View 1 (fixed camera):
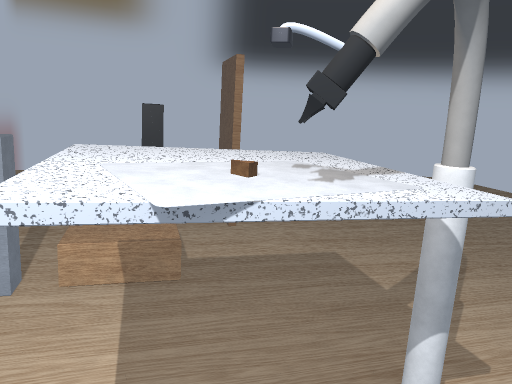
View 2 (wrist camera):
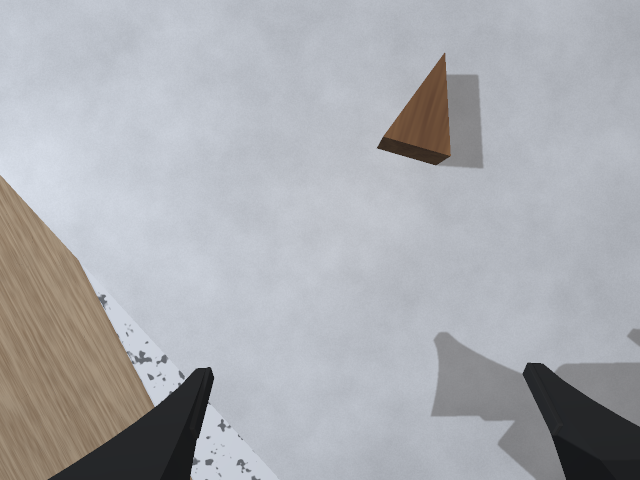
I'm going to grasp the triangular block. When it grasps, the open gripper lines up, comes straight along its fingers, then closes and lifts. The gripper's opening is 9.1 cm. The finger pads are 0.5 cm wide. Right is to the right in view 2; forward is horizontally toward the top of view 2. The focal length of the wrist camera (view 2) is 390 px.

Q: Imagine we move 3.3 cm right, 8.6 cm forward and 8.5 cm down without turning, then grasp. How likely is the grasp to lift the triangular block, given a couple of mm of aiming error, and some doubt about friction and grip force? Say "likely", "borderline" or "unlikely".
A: borderline
